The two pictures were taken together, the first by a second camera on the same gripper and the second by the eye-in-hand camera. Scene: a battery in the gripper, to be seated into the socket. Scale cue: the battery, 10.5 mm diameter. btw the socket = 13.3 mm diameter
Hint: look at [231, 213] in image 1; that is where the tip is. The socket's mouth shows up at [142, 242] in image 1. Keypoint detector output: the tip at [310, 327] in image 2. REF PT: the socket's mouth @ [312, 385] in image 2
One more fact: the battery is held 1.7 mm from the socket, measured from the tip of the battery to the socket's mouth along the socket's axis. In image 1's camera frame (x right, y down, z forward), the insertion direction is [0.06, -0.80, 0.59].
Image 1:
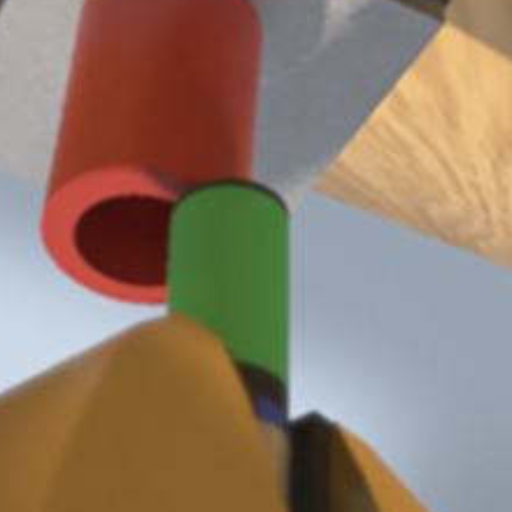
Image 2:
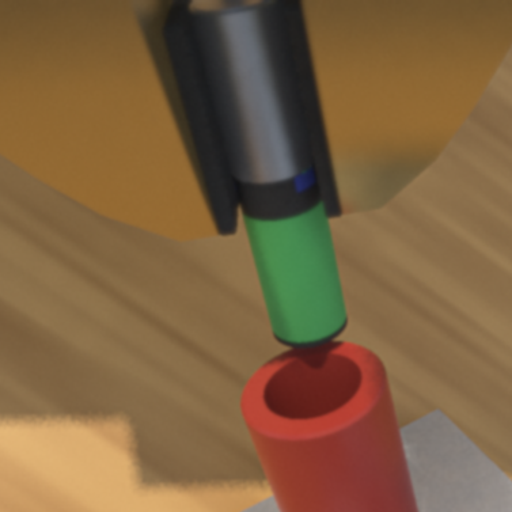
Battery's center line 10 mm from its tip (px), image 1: [228, 302]
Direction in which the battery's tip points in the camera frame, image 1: [0.02, -0.82, 0.57]
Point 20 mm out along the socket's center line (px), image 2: [272, 255]
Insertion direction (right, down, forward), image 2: [0.17, 0.77, 0.62]
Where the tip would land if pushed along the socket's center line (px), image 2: [313, 337]
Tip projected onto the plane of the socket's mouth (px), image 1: [232, 199]
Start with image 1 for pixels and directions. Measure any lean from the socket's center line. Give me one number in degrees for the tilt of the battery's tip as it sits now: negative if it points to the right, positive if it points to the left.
+2.4°
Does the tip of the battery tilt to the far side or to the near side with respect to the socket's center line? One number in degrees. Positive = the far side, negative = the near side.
-1.6
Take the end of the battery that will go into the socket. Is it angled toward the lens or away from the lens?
Toward the lens
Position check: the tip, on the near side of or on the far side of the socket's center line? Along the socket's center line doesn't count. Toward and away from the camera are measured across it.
Near side
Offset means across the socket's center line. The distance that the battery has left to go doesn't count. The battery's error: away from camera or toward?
Toward the camera.
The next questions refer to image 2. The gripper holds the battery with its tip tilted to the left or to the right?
The tip is tilted to the left.
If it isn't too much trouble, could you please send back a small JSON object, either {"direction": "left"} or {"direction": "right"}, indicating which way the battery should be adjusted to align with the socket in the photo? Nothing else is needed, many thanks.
{"direction": "left"}
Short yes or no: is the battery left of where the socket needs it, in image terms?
No
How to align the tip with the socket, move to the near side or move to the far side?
Near side
